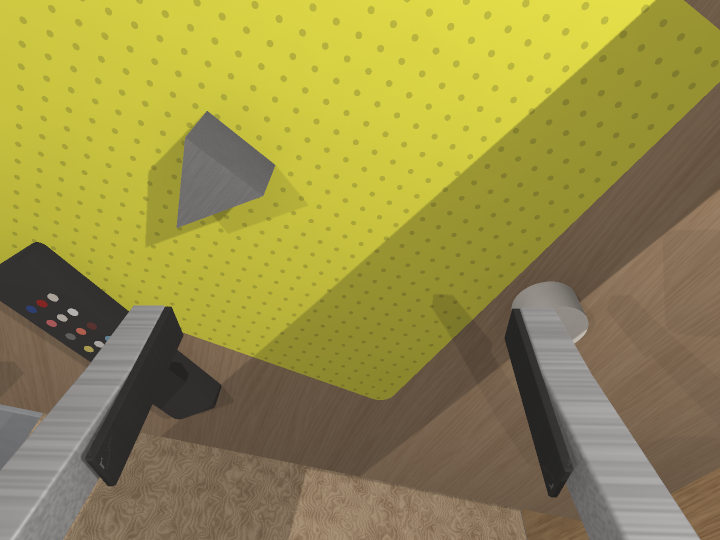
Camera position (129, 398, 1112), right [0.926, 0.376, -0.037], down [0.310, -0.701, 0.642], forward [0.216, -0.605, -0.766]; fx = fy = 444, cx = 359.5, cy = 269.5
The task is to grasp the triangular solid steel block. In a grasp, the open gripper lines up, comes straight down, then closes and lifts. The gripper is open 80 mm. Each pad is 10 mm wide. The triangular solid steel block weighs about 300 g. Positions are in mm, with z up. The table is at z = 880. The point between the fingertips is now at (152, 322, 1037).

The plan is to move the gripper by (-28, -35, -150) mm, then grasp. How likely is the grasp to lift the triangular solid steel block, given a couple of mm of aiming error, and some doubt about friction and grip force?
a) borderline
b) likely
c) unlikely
c

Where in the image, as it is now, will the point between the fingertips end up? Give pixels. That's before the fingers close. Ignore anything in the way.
(288, 142)

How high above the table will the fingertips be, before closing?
7 mm
